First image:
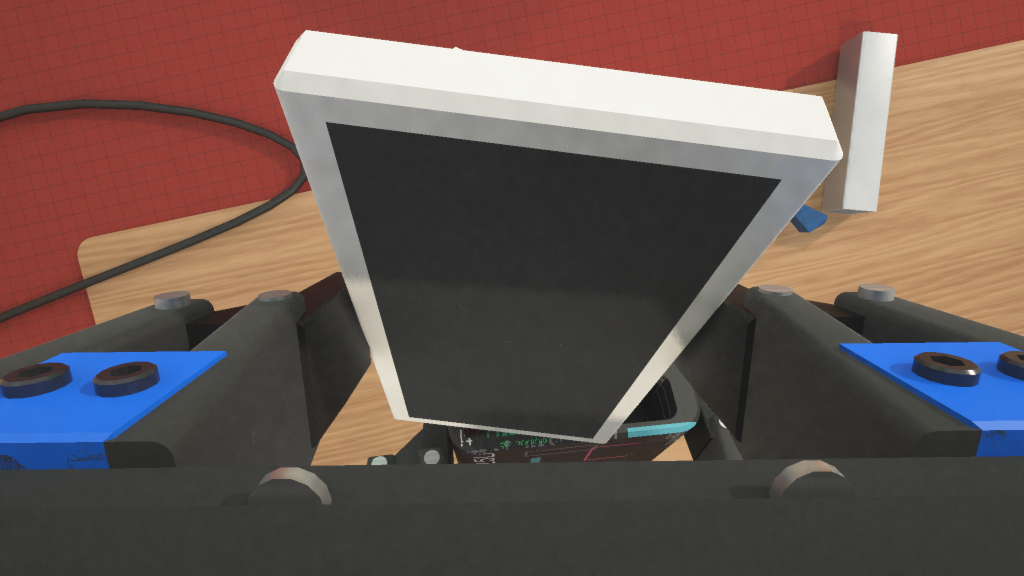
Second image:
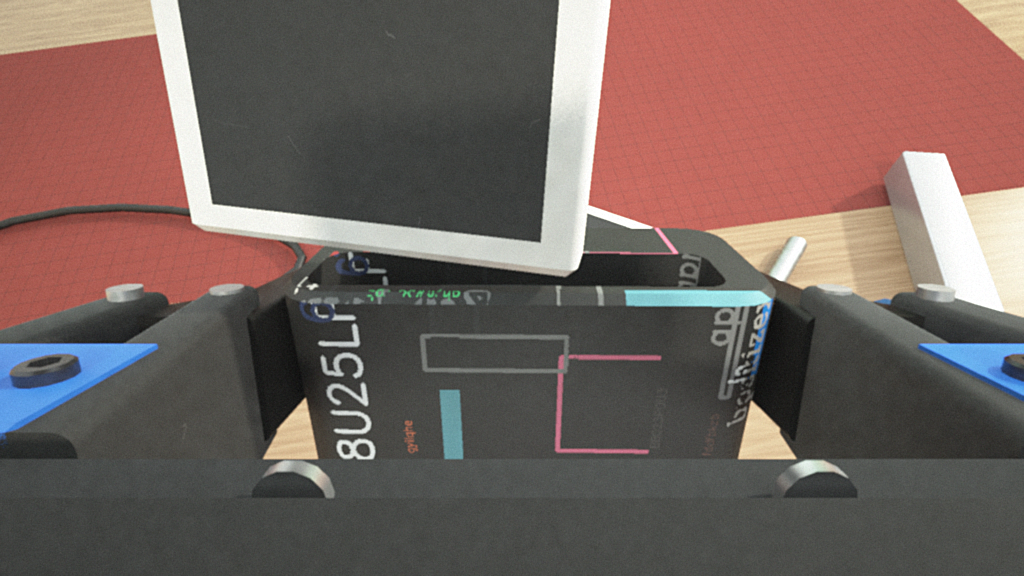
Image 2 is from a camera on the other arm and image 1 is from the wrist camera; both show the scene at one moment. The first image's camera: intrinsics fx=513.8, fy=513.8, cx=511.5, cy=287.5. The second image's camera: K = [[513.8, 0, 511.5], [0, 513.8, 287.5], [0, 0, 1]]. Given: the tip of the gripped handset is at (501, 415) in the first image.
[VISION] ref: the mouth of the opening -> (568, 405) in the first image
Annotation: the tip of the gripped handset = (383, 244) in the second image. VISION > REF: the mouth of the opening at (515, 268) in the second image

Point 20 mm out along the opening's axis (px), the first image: (577, 382)
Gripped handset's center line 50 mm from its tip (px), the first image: (516, 339)
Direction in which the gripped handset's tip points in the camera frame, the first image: [-0.08, 0.53, 0.84]
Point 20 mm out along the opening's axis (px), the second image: (515, 145)
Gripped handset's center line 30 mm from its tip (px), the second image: (374, 36)
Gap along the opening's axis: 5 mm
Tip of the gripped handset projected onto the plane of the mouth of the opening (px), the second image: (386, 273)
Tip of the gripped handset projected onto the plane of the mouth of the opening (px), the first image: (501, 420)

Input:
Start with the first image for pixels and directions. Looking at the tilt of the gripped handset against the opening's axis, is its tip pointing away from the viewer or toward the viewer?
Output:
Toward

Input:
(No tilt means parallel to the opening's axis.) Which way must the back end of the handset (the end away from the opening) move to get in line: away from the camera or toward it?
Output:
Toward it

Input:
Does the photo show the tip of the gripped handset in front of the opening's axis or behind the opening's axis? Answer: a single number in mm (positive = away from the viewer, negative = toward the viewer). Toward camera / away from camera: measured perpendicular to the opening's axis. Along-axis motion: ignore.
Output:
-10

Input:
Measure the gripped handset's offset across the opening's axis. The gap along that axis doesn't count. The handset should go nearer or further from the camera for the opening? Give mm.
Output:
Further, 10 mm.

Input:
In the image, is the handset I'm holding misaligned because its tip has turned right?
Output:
No

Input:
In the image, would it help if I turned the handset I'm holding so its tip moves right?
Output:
Yes

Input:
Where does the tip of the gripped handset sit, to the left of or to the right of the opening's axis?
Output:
Left

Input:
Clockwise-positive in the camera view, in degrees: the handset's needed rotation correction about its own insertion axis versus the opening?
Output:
-12°

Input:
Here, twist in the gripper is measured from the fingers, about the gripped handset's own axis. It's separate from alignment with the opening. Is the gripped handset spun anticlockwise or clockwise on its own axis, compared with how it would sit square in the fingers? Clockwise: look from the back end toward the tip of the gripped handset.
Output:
Clockwise

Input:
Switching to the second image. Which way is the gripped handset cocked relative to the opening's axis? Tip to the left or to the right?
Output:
Left

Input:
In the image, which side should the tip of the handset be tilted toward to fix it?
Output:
Right

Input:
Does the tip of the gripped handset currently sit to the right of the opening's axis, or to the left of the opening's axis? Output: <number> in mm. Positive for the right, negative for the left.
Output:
-21

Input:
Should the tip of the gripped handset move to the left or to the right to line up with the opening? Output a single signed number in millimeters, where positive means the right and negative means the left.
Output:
21
